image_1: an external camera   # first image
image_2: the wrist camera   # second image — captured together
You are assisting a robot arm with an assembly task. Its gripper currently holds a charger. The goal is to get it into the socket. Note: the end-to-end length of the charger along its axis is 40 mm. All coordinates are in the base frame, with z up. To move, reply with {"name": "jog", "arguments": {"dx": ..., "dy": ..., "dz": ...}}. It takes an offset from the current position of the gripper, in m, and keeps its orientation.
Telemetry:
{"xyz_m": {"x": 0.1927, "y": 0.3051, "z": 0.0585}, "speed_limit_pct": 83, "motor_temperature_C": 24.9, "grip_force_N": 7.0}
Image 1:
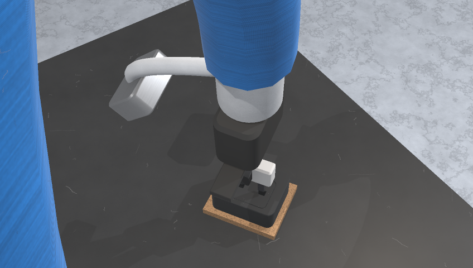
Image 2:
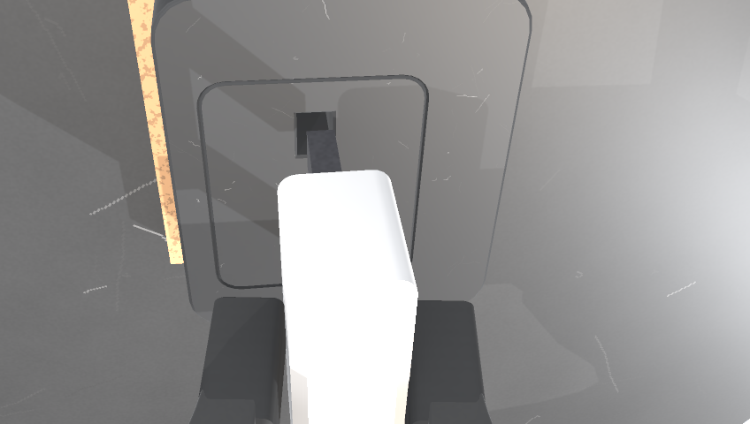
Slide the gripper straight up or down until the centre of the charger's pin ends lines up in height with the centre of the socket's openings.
{"name": "jog", "arguments": {"dx": 0.0000, "dy": 0.0000, "dz": -0.0032}}
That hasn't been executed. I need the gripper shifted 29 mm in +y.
{"name": "jog", "arguments": {"dx": 0.0000, "dy": 0.0290, "dz": 0.0000}}
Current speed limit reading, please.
83%
